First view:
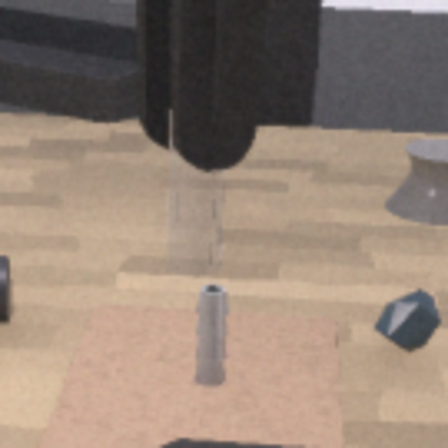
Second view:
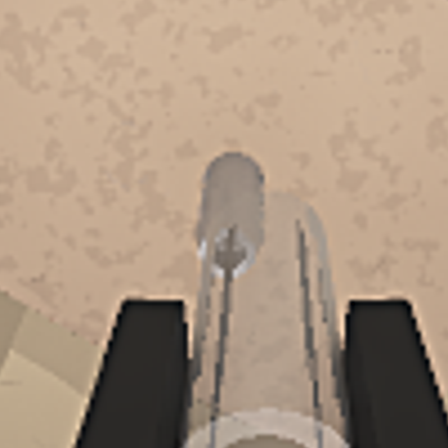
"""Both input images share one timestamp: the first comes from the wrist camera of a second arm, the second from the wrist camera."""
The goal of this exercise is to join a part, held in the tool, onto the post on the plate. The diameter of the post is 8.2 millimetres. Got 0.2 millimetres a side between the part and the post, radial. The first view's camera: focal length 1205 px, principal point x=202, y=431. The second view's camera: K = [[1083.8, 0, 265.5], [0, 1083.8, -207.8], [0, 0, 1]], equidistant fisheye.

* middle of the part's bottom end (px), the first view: x=194, y=268
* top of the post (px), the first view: x=213, y=289
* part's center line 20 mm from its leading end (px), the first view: x=196, y=189
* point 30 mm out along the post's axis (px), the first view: x=218, y=169
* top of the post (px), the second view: x=227, y=253
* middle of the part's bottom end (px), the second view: x=266, y=243
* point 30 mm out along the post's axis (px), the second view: x=216, y=387
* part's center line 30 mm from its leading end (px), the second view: x=266, y=381
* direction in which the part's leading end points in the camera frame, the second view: [0.00, 0.00, 1.00]
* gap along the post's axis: 4.3 mm
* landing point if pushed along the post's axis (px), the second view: x=266, y=228
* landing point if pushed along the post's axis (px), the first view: x=193, y=284
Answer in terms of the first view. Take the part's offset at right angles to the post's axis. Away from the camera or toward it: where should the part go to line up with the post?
Toward it
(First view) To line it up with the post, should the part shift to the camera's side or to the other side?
the camera's side
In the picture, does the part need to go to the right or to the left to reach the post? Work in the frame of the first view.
It needs to go to the right.
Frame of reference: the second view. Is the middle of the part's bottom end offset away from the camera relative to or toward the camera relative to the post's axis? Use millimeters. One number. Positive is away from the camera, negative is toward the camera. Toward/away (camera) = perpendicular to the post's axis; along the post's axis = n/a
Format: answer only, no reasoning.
-3.5
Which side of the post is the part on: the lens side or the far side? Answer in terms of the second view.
the lens side
